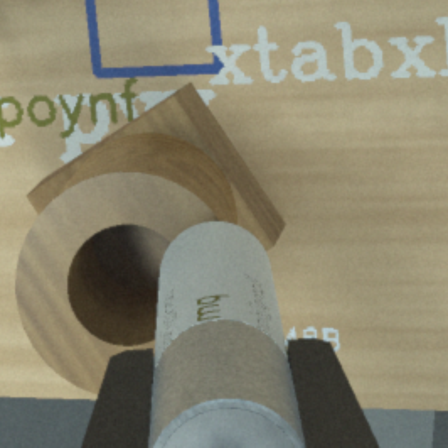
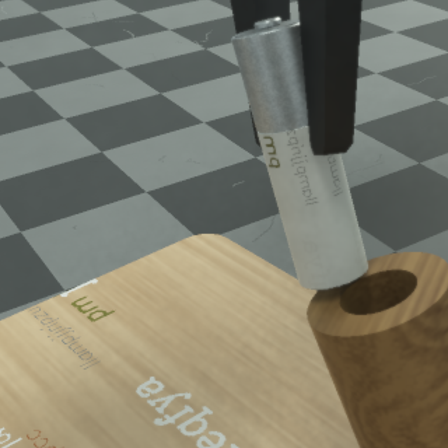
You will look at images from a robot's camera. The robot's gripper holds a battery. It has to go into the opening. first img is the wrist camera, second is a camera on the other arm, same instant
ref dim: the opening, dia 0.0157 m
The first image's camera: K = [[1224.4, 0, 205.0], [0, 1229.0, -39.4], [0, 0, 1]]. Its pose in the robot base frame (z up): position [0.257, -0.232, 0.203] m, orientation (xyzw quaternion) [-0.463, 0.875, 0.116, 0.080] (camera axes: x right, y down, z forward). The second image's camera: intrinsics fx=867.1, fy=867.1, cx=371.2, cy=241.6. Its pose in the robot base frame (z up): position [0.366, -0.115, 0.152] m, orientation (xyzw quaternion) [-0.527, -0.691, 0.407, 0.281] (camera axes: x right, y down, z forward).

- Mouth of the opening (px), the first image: (127, 285)
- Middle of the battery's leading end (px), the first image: (215, 274)
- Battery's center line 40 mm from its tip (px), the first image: (225, 424)
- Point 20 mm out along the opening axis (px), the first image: (112, 327)
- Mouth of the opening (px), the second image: (378, 291)
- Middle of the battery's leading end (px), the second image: (334, 275)
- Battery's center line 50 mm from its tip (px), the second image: (268, 27)
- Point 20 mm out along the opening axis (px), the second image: (345, 200)
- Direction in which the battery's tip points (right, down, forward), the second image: [0.22, 0.92, 0.33]
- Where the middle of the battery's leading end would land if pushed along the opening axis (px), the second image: (337, 283)
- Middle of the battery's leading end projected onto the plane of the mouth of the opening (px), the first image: (215, 271)
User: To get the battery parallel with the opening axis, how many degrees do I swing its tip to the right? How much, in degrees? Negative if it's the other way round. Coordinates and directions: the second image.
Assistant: 6
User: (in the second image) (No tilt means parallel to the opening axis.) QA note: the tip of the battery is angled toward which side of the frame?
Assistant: Left
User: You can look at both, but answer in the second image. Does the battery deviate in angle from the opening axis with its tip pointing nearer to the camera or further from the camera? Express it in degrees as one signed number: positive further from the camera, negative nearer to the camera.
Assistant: -5
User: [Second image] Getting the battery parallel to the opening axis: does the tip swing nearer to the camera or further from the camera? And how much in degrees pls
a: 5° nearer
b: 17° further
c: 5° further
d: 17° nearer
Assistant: c
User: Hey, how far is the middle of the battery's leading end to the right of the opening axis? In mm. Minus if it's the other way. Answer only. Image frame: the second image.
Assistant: -7
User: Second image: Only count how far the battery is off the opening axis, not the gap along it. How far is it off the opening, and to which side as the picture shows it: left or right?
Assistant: 7 mm to the left
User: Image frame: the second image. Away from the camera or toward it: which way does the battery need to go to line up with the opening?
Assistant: toward
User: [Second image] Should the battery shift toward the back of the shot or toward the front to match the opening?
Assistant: Toward the front
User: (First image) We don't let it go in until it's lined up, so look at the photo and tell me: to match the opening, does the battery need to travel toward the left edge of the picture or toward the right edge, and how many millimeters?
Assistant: Toward the left edge, 11 mm
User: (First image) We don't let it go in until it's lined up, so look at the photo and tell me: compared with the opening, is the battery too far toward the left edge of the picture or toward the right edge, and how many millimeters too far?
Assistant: Toward the right edge, 11 mm
